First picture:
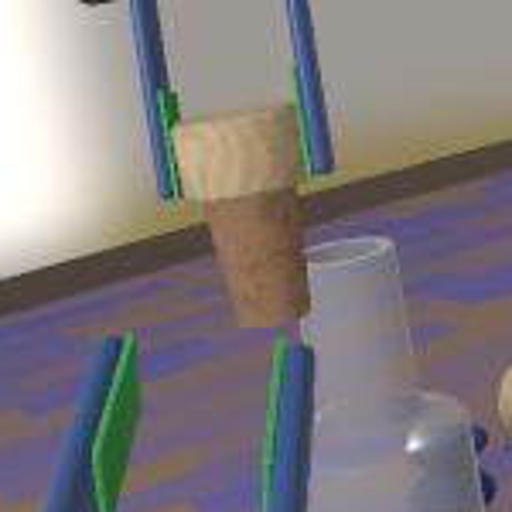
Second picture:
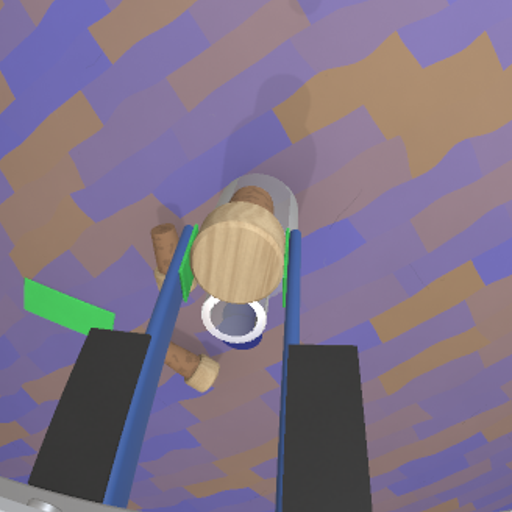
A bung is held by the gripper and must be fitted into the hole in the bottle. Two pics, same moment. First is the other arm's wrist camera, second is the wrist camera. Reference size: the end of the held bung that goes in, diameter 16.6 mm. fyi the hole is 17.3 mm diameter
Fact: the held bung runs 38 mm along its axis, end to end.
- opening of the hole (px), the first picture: (340, 251)
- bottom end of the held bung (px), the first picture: (274, 315)
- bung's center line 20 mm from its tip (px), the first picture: (253, 209)
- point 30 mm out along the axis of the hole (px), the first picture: (314, 117)
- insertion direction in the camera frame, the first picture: [0.18, 0.96, 0.23]
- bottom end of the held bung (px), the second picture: (252, 206)
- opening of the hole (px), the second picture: (233, 318)
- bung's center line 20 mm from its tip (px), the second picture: (244, 234)
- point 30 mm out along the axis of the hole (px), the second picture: (221, 375)
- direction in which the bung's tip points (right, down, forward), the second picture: [0.00, -0.36, 0.93]
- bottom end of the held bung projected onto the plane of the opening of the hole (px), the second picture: (252, 205)
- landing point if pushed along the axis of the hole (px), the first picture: (275, 316)
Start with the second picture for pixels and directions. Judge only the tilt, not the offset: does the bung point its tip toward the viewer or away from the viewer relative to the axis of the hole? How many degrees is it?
0°
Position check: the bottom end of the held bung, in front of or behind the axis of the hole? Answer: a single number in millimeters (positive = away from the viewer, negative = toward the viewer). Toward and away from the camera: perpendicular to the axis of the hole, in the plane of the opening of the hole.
-44.5
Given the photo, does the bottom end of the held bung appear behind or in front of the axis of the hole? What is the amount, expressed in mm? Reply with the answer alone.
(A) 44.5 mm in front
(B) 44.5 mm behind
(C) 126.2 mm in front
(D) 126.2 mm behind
A
